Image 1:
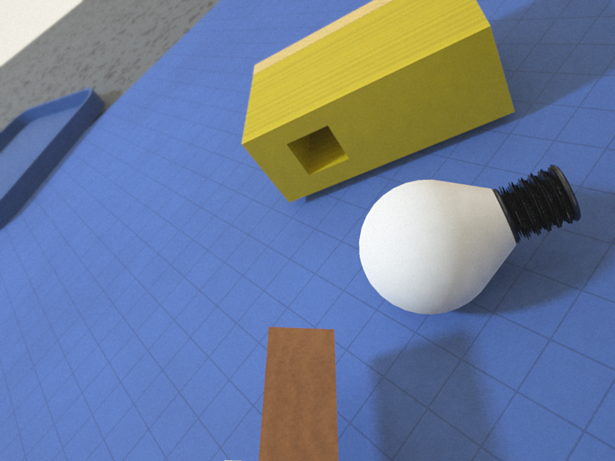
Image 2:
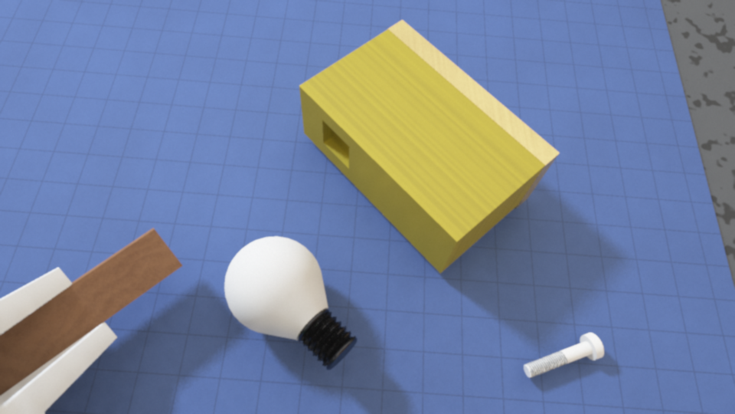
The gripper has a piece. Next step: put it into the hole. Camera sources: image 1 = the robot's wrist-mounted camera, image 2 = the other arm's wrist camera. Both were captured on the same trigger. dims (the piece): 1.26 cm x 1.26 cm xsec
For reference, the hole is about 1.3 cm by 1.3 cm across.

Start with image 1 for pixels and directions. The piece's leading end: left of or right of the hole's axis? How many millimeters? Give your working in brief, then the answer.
Leading end at (300,344), hole at (318,151)
Gap along the axis ≈ 59.0 mm
Pushed straight in, it lands at (304,158)
Its miss has a component of 13.5 px left
Scale that way ≈ 3.53 px/mm
Offset = 13.5 / 3.53 = 3.8 mm
Final answer: Left, 3.8 mm
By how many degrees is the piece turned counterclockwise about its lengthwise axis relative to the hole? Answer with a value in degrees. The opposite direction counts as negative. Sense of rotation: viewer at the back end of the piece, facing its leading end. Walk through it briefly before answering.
Across its leading end, its midline runs from (268,343) to (331,345)
Matched to the hole, that would run from (273,351) to (327,336)
So it's rolled about 33° clockwise
Final answer: -33
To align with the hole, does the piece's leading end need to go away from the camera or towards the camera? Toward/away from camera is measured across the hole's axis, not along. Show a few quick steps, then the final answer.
Image 1: leading end at (300,344), hole at (318,151)
Image 2: leading end at (167,246), hole at (335,144)
Let g be the gap along the axis, d the offset away from image 1's camera, and s the offset to the right in image 1
s ≈ -3.8 mm
In image 1 it looks 38.3 mm out along the axis: 0.62 g + 0.79 d + 0.02 s = 38.3
In image 2 it looks 56.1 mm out along the axis: 0.94 g + 0.35 d + 0.02 s = 56.1
Solving: g = 58.9 mm, d = 2.4 mm
Final answer: Towards
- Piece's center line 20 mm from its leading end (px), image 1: (297,448)
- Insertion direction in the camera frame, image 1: [0.01, -0.73, 0.68]
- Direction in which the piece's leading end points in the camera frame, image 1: [0.01, -0.73, 0.68]
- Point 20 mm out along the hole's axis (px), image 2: (285,179)
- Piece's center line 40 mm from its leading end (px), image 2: (34,338)
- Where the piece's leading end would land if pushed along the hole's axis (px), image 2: (326,136)
